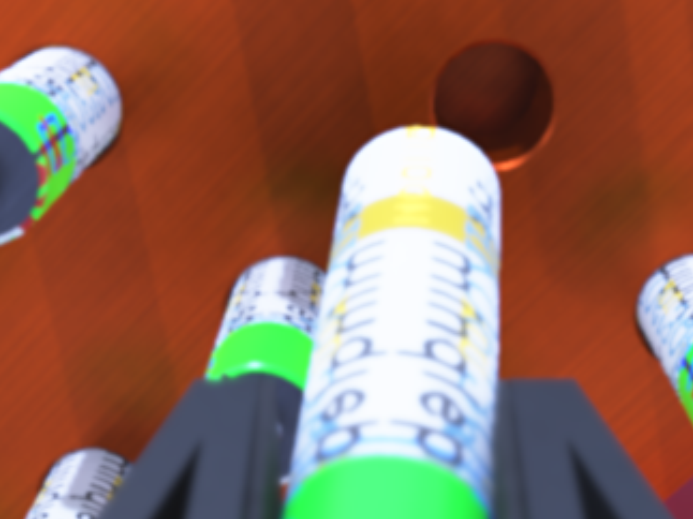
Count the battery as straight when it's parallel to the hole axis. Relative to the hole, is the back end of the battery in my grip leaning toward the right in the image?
No

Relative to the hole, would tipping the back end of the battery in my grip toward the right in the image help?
Yes

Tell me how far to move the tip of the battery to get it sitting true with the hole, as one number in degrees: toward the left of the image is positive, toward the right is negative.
4°

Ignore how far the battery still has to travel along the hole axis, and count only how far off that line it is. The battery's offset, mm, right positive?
-7.6 mm

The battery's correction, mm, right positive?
7.6 mm

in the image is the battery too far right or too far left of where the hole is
too far left

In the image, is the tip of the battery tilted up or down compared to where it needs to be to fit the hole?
up
